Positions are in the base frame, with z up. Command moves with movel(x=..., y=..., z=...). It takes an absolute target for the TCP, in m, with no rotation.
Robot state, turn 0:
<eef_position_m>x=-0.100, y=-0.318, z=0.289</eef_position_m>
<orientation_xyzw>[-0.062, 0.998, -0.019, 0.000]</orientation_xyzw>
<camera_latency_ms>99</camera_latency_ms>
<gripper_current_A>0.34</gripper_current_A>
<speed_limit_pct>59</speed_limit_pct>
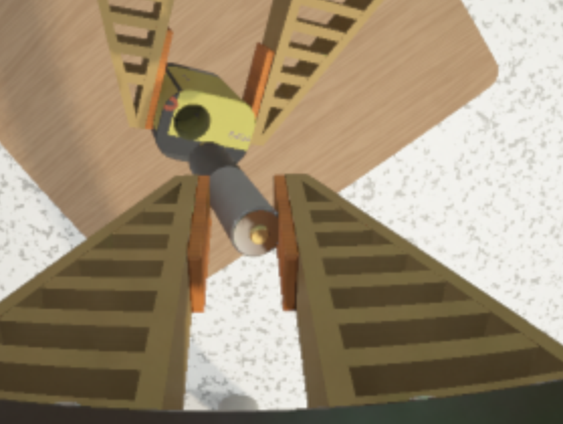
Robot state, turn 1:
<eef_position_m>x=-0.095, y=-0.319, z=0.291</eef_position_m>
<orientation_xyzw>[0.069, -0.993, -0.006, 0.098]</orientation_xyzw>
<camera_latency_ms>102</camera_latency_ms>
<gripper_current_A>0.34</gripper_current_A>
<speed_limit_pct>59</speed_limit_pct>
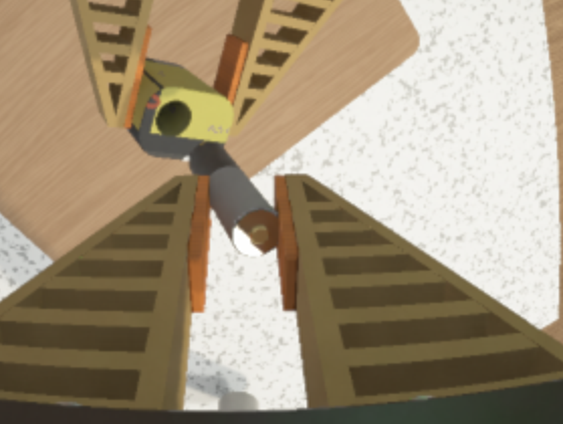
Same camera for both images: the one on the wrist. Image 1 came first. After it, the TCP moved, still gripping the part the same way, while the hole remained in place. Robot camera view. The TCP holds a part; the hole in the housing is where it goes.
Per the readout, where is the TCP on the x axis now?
-0.095 m
